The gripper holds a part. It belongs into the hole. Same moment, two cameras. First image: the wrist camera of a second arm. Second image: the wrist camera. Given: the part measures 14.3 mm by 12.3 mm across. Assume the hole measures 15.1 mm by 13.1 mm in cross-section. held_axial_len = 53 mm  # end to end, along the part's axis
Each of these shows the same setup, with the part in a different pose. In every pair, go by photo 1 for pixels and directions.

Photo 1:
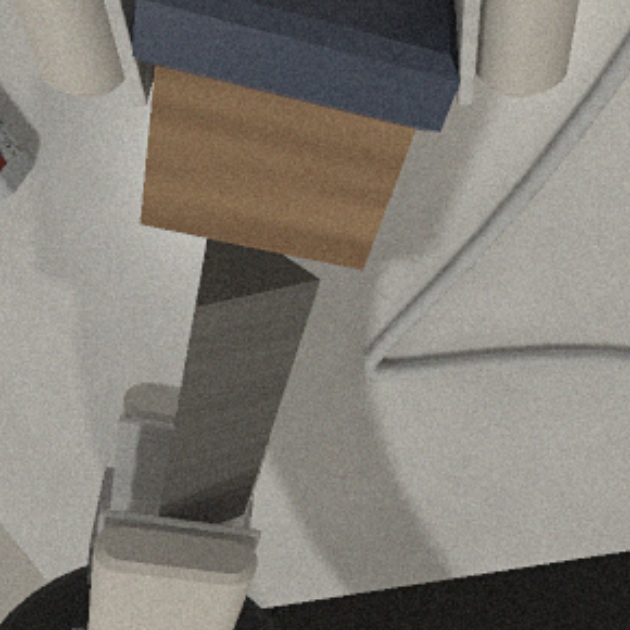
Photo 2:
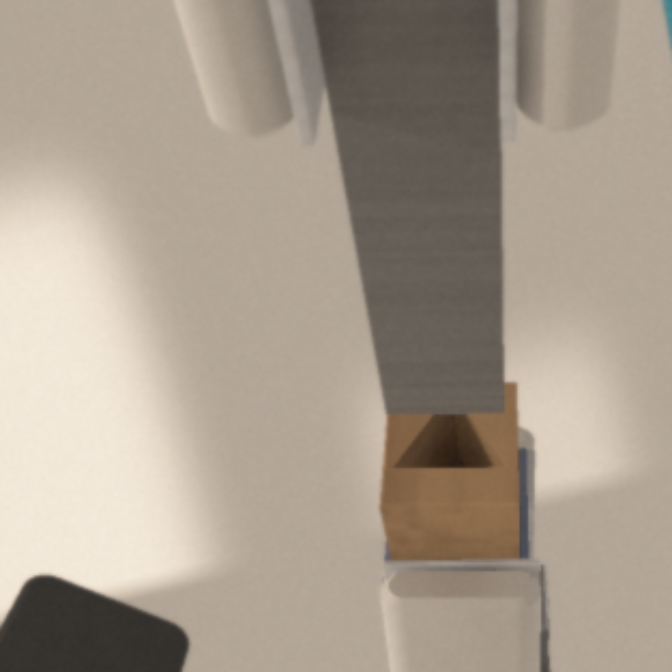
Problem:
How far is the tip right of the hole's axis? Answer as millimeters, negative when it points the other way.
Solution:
0.0
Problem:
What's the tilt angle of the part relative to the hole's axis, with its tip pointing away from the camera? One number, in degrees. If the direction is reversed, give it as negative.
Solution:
0
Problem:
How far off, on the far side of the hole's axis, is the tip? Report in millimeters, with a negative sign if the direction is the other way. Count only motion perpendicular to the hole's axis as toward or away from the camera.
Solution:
0.0
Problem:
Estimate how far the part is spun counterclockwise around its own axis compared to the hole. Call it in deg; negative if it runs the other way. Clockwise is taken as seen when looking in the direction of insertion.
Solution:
0
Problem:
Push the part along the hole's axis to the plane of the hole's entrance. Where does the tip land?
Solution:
[262, 184]

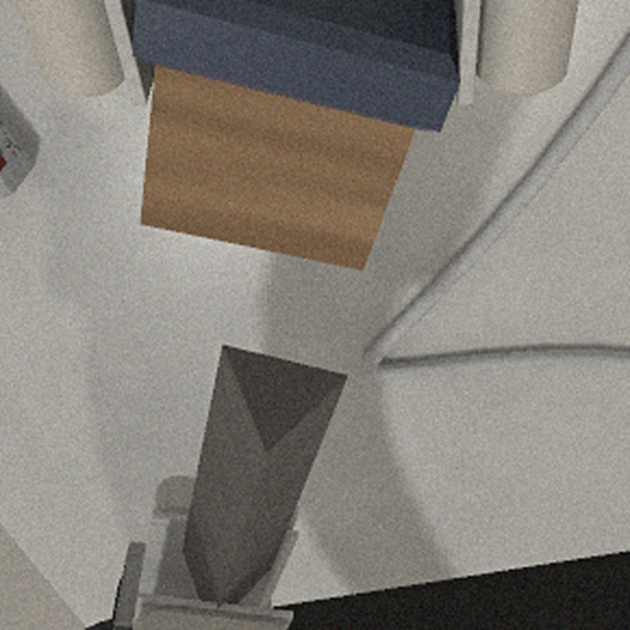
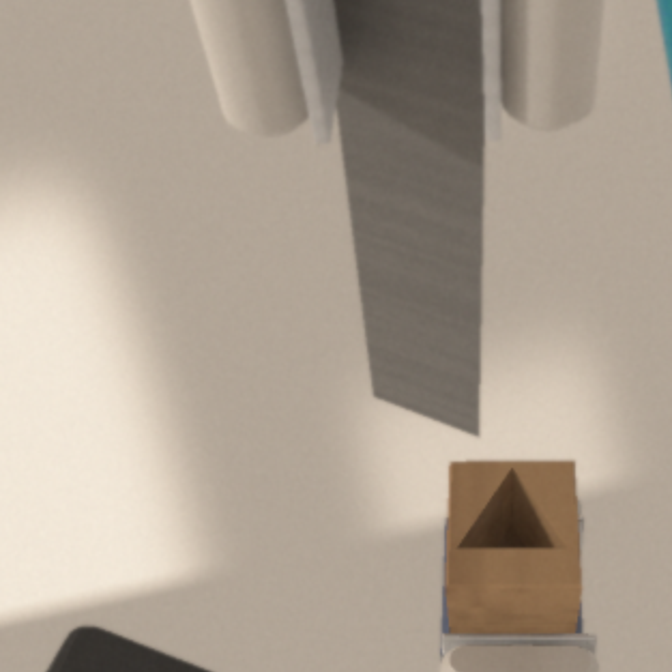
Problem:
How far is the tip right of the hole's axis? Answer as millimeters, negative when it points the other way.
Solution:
7.1
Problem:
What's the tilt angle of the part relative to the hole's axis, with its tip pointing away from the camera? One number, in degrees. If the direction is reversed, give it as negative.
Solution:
-2
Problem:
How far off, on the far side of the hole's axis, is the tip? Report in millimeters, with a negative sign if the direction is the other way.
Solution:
-8.1
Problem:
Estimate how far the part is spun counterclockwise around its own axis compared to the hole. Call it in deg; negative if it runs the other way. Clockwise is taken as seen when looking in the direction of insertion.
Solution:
-25
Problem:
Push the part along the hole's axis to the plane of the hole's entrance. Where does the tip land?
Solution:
[319, 264]

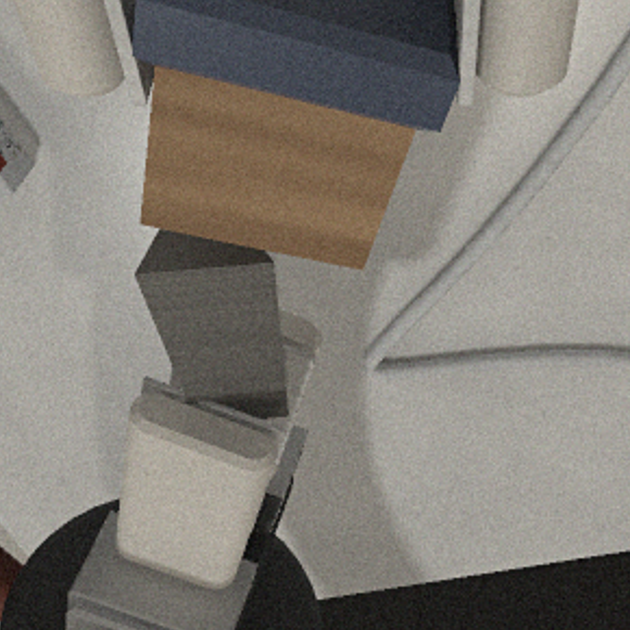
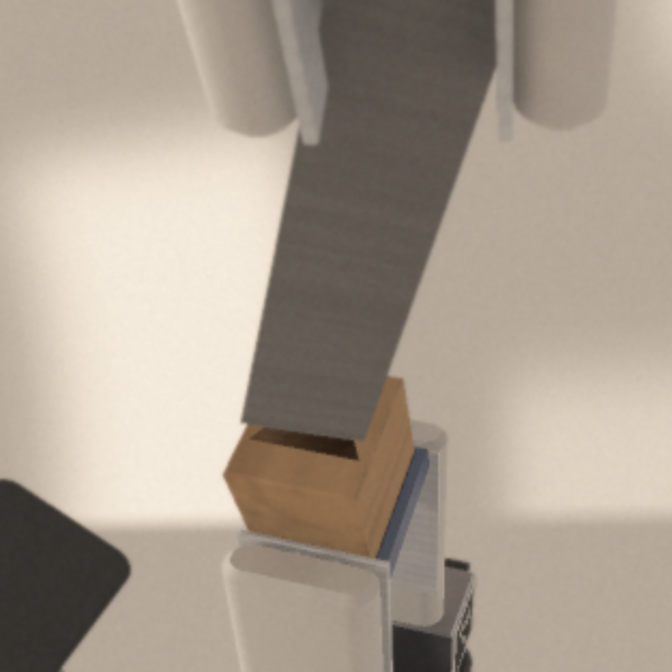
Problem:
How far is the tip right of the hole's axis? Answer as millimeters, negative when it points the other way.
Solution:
-4.9
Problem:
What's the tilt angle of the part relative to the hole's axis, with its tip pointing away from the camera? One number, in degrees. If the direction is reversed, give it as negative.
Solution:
-18
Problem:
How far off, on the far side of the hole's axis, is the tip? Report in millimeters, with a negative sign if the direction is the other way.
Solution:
2.1
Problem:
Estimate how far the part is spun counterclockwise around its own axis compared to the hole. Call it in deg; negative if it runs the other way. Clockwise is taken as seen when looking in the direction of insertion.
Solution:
19
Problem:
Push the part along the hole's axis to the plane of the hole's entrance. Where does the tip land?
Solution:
[214, 156]

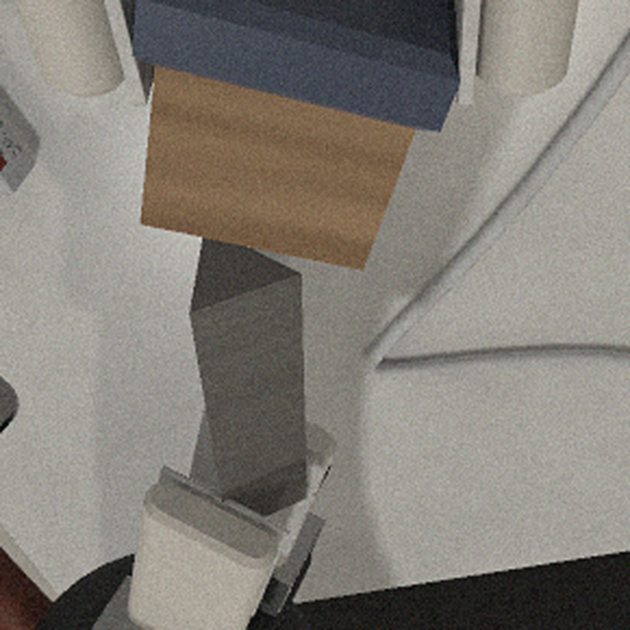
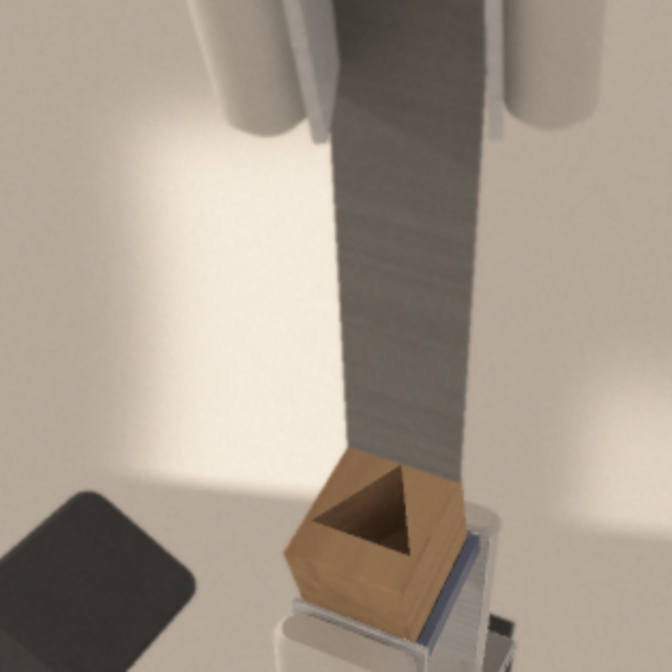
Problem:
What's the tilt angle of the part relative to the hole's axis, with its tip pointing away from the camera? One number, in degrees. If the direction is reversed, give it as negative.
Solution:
-1
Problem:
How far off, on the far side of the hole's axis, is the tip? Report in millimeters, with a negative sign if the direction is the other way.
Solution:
8.9
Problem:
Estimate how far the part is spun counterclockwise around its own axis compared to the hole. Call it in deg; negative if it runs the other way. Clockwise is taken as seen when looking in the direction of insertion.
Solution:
0
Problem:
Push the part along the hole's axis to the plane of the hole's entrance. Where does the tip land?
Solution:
[263, 123]

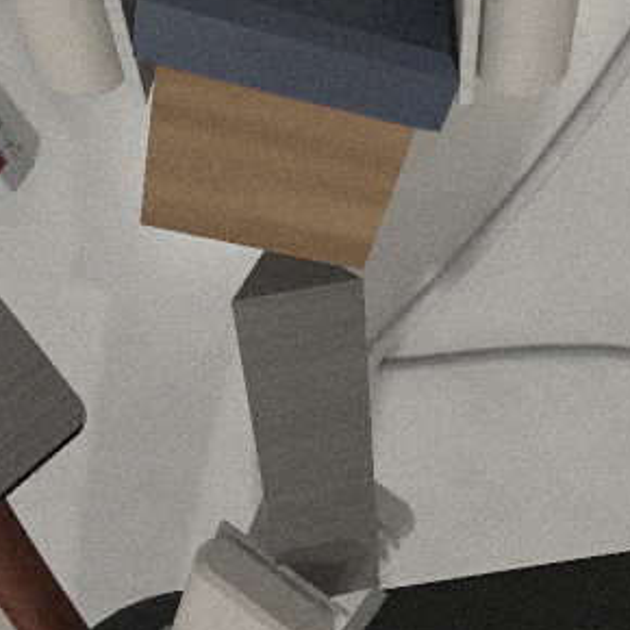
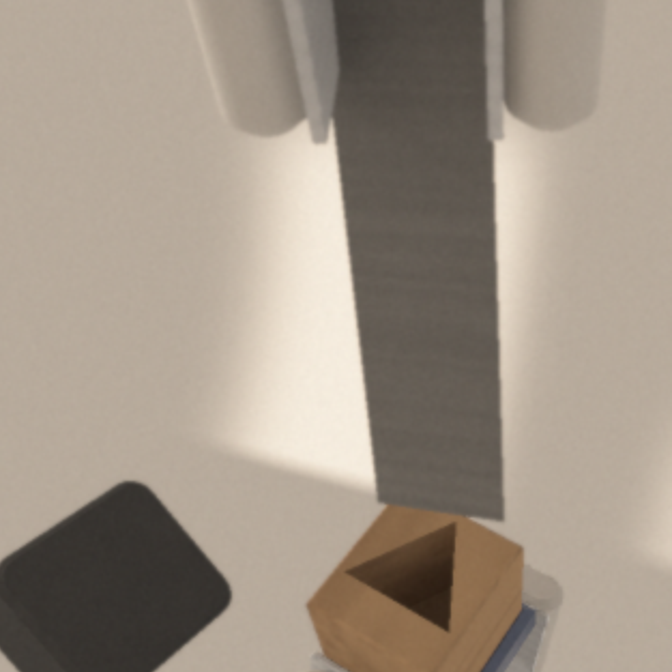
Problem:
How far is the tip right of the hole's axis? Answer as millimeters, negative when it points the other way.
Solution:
4.9
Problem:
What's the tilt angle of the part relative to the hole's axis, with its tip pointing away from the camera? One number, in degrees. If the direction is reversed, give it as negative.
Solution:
11
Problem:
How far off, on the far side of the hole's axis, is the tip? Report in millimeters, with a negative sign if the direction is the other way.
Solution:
2.8
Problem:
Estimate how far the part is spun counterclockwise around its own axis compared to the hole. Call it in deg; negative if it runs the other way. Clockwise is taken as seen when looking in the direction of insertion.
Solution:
16
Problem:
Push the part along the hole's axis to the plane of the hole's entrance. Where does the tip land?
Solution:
[316, 180]

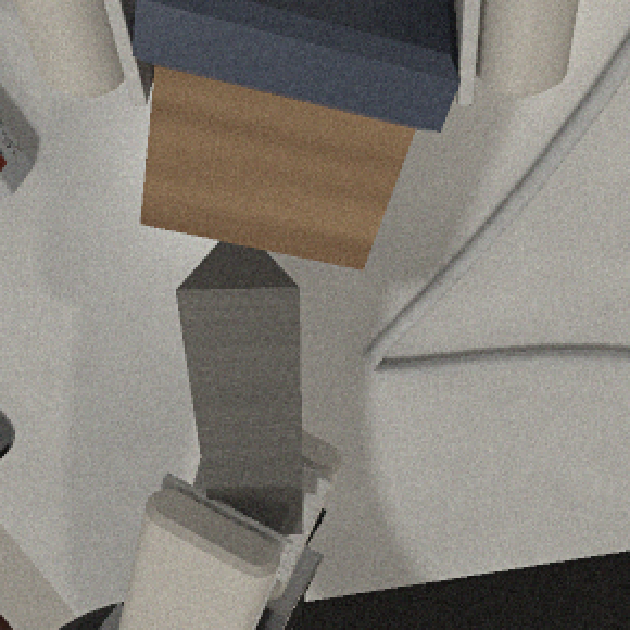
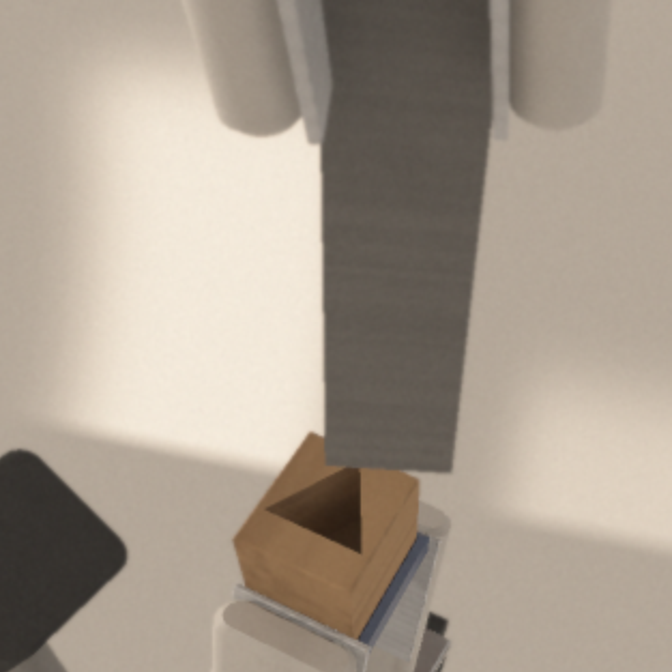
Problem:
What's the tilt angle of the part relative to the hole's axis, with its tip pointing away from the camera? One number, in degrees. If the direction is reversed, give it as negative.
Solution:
4
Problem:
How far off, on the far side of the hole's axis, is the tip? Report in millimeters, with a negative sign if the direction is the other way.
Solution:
9.4
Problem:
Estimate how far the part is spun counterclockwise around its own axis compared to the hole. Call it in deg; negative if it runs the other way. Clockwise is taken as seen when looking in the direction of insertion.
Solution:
24
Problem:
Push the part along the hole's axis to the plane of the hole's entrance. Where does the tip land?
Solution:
[269, 121]
